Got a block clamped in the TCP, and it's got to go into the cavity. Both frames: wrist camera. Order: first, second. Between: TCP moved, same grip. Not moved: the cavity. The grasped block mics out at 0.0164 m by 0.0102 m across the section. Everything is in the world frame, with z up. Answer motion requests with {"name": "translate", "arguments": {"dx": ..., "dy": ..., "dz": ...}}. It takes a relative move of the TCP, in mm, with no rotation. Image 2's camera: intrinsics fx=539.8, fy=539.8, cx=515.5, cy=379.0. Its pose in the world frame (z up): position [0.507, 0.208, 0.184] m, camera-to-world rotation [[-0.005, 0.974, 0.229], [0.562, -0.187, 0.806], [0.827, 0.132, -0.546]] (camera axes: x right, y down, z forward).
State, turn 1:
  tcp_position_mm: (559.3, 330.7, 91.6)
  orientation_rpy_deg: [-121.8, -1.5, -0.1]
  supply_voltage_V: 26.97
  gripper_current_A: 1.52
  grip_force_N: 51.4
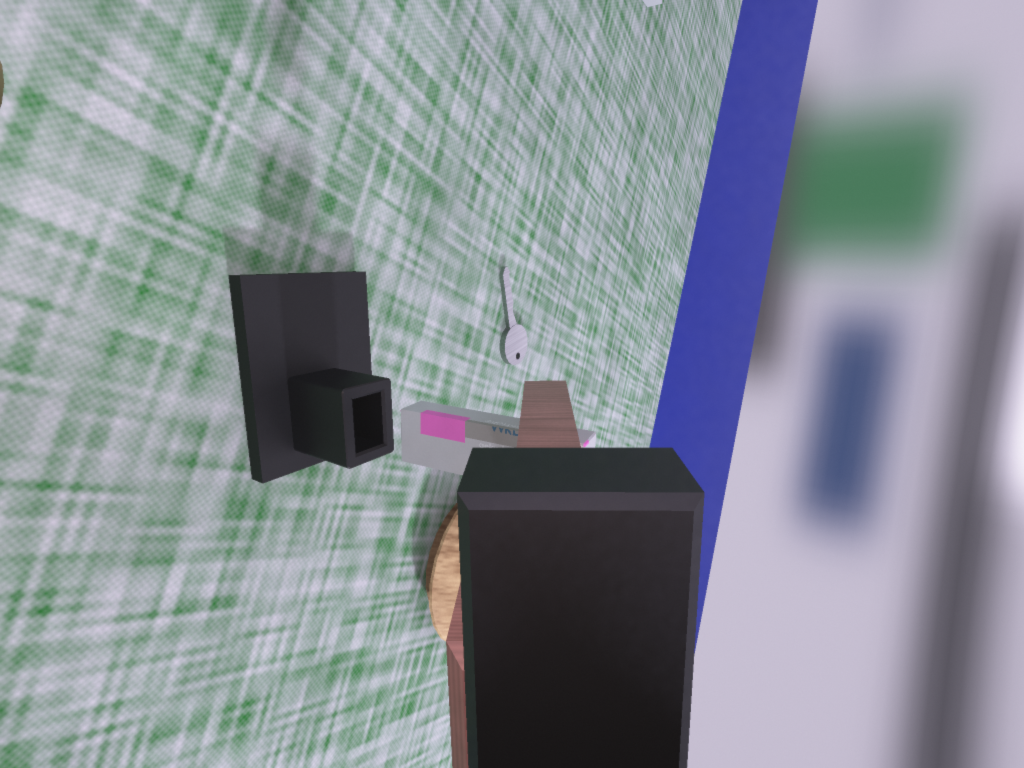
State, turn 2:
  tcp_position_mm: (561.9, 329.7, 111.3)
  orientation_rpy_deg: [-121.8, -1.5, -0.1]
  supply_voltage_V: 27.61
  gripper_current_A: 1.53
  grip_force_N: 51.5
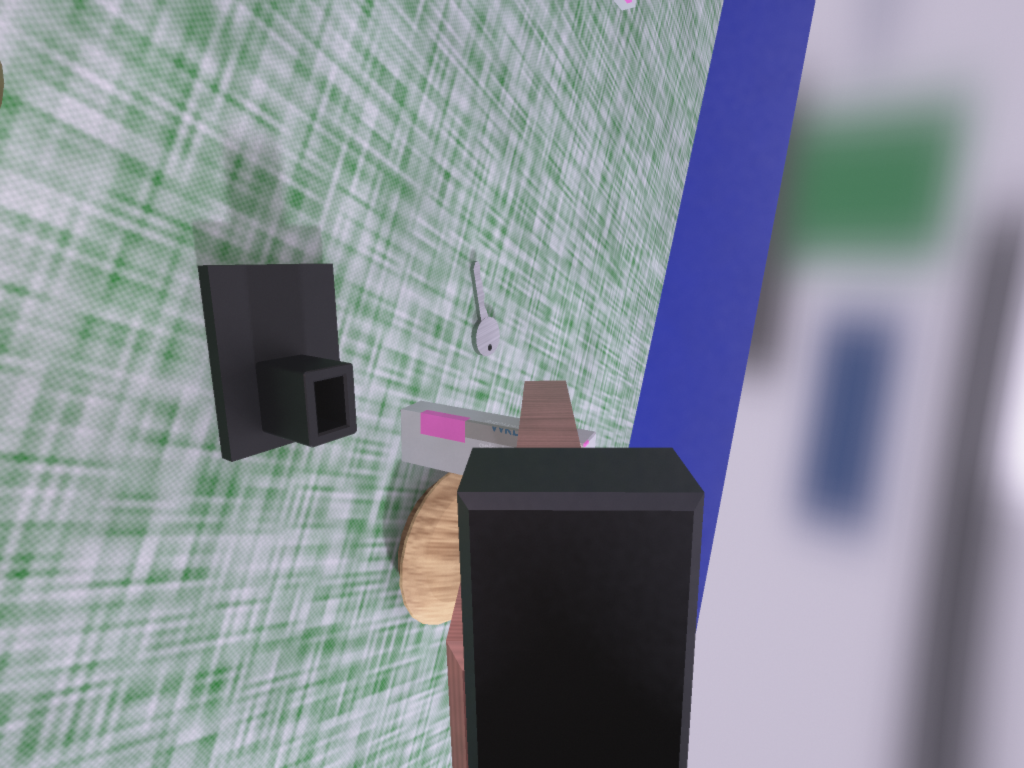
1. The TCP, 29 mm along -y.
{"name": "translate", "arguments": {"dx": 0.0, "dy": -29.0, "dz": 0.0}}
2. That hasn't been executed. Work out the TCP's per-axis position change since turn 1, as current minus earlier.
(2.6, -1.0, 19.7)
